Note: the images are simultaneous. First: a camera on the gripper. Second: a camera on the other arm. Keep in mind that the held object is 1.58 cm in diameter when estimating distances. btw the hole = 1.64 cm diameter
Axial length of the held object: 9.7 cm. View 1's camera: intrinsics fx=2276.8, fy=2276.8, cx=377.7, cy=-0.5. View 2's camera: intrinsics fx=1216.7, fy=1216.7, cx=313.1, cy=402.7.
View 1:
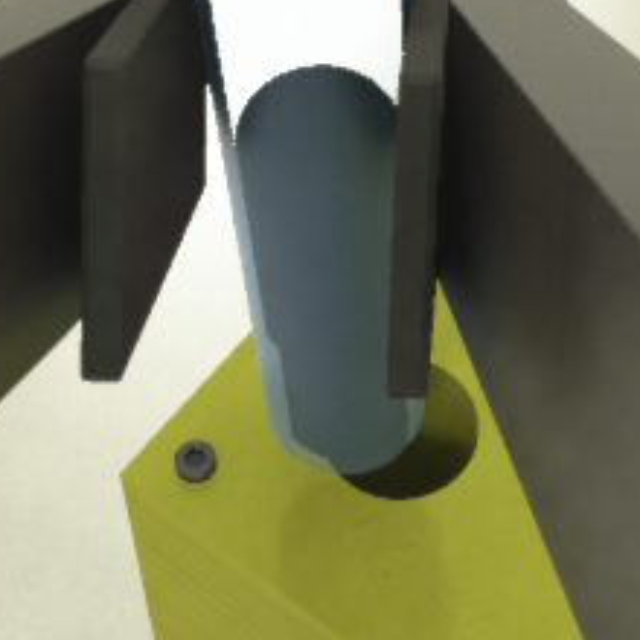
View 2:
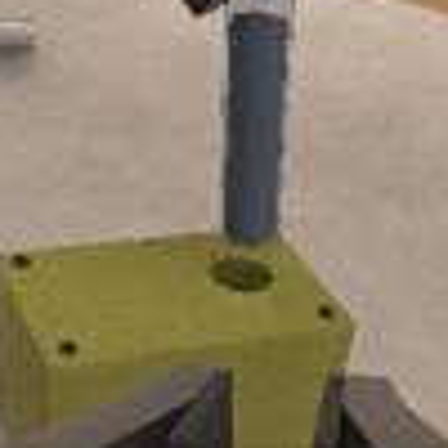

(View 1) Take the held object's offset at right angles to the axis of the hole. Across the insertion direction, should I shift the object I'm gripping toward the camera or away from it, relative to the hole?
I should shift it away from the camera.

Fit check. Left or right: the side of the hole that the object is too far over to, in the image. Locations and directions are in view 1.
Left

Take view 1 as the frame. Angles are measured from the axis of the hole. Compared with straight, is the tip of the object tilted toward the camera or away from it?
The tip is tilted 6° away from the camera.

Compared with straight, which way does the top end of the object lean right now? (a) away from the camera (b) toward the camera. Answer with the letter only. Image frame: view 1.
b
